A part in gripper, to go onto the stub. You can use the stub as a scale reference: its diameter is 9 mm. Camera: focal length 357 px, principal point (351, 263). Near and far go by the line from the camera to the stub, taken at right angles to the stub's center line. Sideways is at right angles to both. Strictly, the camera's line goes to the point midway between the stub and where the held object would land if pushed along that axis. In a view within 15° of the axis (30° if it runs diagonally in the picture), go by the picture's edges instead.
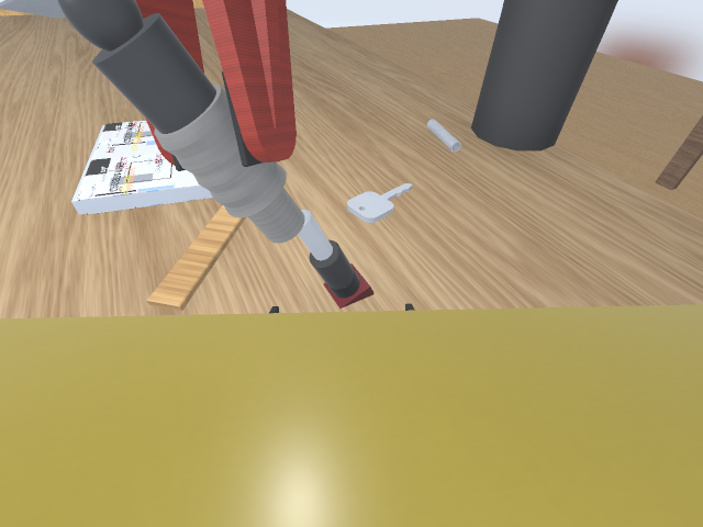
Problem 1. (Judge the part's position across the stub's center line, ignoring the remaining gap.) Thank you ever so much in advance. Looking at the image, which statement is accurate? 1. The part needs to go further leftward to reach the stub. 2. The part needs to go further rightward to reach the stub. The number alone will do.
2

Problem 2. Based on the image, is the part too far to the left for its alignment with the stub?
Yes

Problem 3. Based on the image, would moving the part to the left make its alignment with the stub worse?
Yes

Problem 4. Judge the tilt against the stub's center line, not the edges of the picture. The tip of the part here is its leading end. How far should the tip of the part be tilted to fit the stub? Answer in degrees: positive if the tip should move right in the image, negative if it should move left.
-3°

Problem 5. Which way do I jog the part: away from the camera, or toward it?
away

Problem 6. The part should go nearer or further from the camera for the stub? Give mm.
Further, 10 mm.

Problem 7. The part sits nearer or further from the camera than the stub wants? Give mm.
Nearer, 10 mm.

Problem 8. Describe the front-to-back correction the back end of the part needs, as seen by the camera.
Leaning toward the camera

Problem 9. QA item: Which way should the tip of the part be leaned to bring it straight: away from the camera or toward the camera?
The tip should be leaned 4° away from the camera.

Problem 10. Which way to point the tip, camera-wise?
Away from the camera.
